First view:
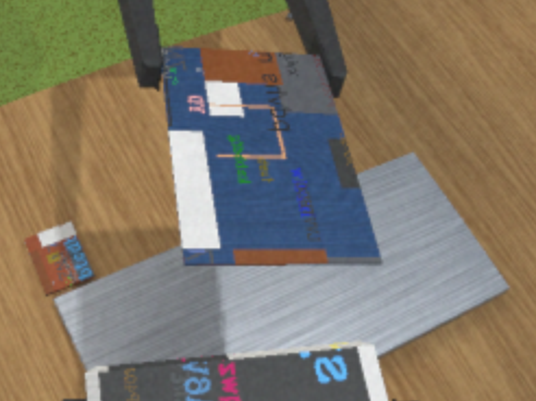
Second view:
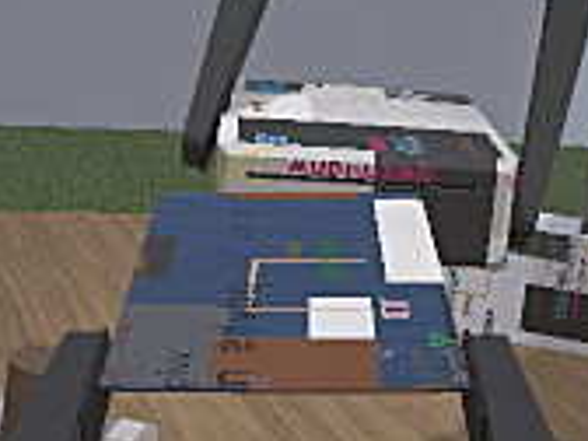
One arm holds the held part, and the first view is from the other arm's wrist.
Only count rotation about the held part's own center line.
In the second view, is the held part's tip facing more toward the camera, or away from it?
Away
